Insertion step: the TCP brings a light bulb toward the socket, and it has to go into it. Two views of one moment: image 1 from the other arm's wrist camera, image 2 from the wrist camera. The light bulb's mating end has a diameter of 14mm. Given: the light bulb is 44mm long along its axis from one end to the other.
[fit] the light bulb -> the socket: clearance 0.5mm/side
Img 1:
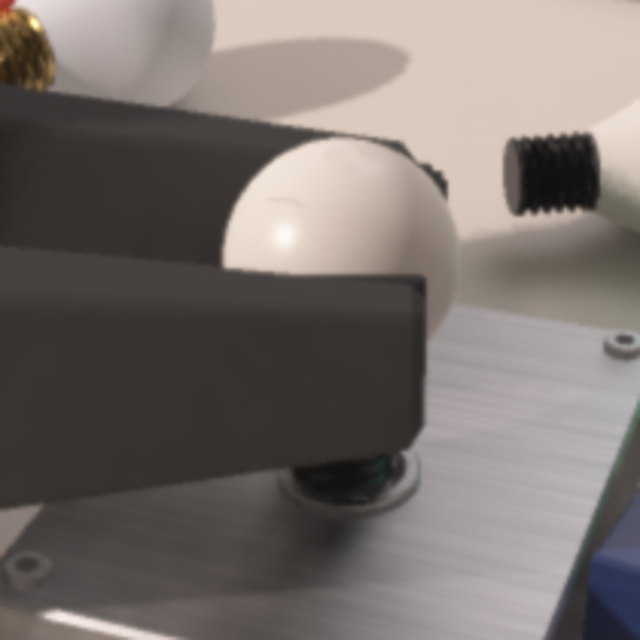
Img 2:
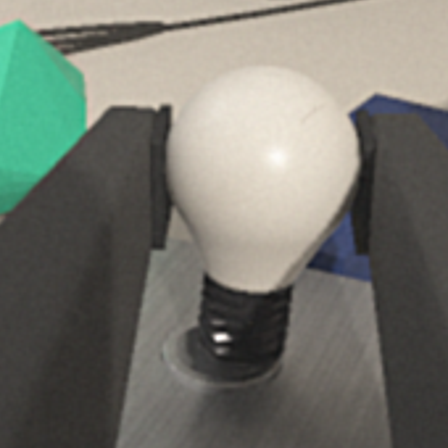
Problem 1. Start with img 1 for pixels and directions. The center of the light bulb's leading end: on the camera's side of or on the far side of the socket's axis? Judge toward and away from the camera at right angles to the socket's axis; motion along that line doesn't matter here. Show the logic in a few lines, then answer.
Img 1: lower end at [342, 468], socket at [348, 465]
Img 2: lower end at [240, 344], socket at [223, 348]
Let g be the gap along the axis, d the offset away from img 1's camera, and s the offset to the right in img 1
s ≈ -0.8 mm
In img 1 it looks -0.4 mm out along the axis: 0.82 g + 0.58 d = -0.4
In img 2 it looks 2.6 mm across the axis (right is positive): -1.0 d + 0.01 s = 2.6
Solving: g = 1.4 mm, d = -2.6 mm
=> Camera's side
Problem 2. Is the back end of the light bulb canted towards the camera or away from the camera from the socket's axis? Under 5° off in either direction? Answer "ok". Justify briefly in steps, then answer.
If it were straight, the light bulb would be seen about 55° from end-on
It's seen about 52° from end-on
Its back end leans 55 - 52 = 3° towards the camera, so its lower end points away from the camera
=> ok
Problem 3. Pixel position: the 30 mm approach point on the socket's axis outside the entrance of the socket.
[348, 257]
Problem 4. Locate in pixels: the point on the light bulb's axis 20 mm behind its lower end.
[342, 336]
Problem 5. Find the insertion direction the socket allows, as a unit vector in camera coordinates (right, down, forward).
[0.01, 0.79, 0.62]
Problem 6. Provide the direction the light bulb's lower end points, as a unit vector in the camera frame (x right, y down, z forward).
[0.01, 0.75, 0.66]
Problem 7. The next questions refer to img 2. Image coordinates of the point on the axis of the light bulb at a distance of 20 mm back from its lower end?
[254, 230]
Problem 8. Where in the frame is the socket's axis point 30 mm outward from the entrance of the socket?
[232, 172]
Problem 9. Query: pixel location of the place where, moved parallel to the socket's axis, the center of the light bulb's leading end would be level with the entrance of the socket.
[240, 352]
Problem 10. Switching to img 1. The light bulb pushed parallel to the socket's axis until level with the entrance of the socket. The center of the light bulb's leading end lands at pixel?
[342, 476]
